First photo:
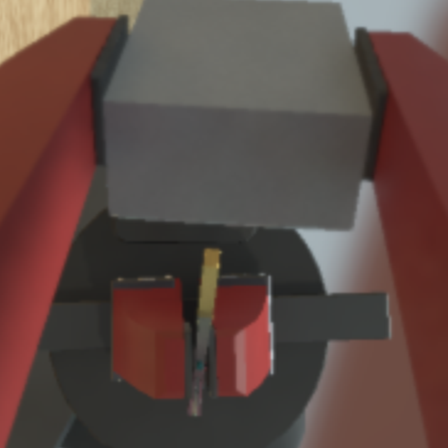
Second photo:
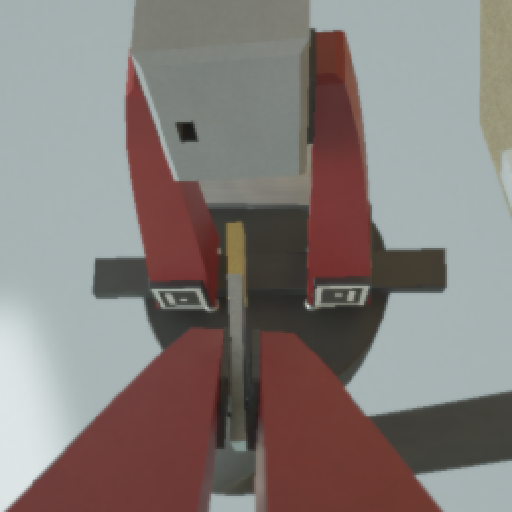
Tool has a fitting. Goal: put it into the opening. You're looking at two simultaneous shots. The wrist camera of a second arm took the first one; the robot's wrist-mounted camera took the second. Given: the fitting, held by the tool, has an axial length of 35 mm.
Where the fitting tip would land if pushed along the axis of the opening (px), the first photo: (216, 130)
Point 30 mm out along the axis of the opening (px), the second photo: (177, 288)
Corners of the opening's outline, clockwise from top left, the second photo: (176, 123), (192, 122), (197, 140), (181, 141)
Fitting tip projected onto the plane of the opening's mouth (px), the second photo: (241, 101)

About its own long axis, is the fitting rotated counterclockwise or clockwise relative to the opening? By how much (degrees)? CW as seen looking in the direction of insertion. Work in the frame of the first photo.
Can't tell exactly from this view: probably between 6° clockwise and 22° counterclockwise. A closer look or another angle would help.
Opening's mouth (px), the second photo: (187, 132)
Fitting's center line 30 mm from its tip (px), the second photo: (240, 414)
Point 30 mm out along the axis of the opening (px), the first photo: (275, 324)
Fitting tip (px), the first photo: (211, 258)

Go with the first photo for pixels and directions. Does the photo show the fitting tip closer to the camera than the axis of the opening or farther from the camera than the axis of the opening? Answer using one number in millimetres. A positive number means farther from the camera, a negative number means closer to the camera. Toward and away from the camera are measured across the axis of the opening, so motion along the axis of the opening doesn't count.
+6.1

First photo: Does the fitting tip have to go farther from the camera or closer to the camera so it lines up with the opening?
Closer
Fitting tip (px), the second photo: (236, 229)
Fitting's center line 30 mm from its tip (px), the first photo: (197, 382)

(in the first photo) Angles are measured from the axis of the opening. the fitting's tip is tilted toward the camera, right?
yes

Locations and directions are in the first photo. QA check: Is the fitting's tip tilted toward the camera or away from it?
The tip is tilted 2° toward the camera.
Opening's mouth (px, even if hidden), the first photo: (293, 160)

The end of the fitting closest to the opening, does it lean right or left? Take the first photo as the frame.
It leans right.

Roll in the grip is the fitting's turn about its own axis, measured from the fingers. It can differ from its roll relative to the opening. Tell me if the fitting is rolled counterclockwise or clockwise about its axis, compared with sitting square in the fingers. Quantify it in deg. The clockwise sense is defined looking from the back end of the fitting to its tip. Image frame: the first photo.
Hard to tell from this view: somewhere between 0° and 28° counterclockwise. I'd look again from closer, or from another side.
